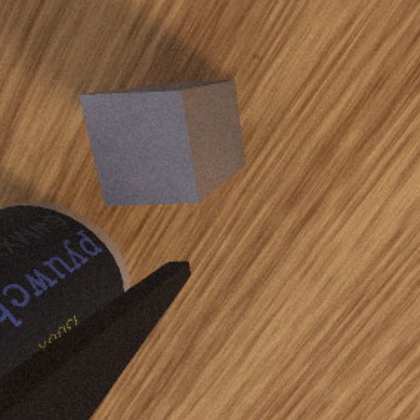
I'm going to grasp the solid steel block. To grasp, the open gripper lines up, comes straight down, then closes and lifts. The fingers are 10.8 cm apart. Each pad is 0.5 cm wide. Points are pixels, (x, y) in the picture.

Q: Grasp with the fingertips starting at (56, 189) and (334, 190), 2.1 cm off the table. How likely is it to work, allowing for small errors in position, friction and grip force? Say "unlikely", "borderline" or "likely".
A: borderline
